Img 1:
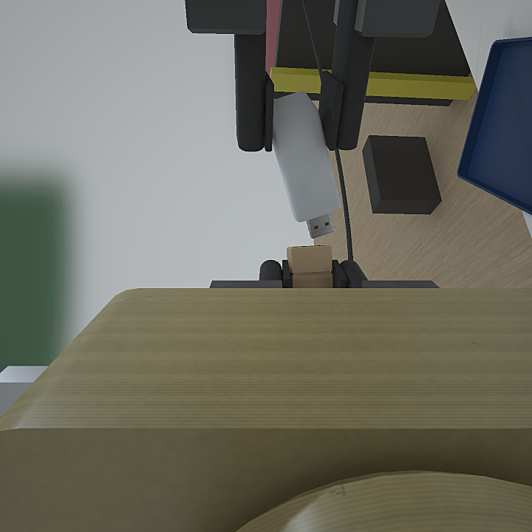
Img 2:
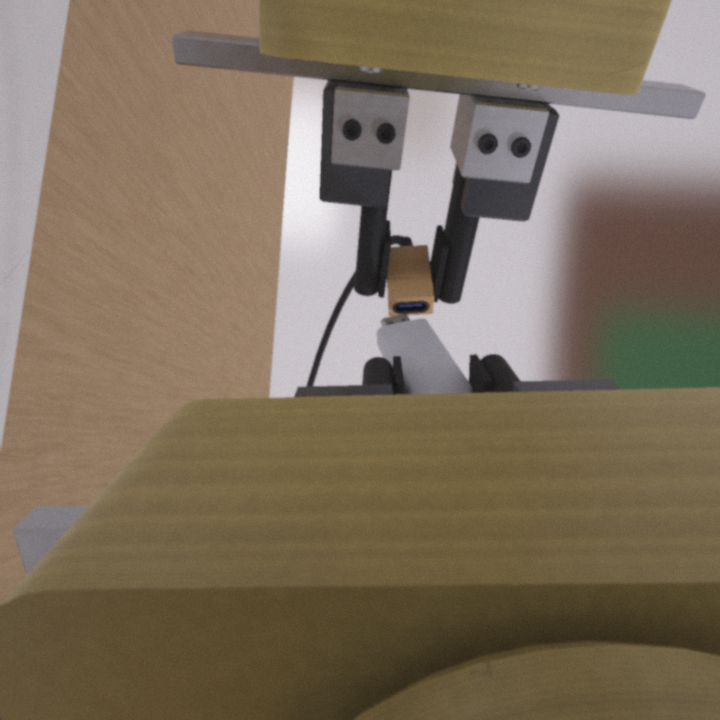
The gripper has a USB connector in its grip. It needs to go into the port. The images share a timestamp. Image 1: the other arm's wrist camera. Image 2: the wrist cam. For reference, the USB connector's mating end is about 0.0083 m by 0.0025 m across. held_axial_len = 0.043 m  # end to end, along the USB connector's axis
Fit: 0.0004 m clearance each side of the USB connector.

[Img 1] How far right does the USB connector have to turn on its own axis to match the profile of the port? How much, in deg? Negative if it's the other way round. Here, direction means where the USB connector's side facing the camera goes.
3
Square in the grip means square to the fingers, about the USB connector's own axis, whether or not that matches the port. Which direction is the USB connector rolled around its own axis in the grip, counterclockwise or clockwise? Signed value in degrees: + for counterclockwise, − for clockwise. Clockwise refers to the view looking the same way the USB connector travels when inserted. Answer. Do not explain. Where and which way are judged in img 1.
1
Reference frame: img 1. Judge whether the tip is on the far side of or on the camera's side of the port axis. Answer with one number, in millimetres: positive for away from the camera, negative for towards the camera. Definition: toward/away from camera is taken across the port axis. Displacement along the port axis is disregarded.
2.1
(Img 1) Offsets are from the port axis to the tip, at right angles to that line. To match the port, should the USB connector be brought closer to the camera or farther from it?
Closer
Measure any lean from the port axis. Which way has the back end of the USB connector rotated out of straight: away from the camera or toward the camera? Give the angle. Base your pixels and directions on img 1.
Toward the camera, 17°
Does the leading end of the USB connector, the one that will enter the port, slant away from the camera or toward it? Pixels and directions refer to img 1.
away
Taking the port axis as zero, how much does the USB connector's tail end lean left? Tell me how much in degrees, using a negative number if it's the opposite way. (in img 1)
13
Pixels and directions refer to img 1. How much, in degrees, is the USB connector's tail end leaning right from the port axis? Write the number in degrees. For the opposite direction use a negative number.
-13
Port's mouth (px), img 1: (308, 246)
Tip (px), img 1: (322, 234)
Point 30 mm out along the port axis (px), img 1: (305, 150)
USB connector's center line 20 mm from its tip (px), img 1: (307, 174)
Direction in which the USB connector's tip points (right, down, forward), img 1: [0.29, 0.90, 0.33]
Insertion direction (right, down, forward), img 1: [0.04, 1.00, 0.08]
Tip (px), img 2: (393, 318)
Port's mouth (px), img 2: (410, 307)
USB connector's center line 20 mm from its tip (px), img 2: (417, 359)
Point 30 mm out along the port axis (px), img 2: (417, 392)
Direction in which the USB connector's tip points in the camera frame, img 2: [-0.27, -0.59, 0.76]
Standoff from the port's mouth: 3.5 mm
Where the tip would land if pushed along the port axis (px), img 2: (393, 310)
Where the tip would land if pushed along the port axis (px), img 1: (323, 245)
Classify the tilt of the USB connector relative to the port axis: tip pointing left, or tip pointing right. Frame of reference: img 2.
Left
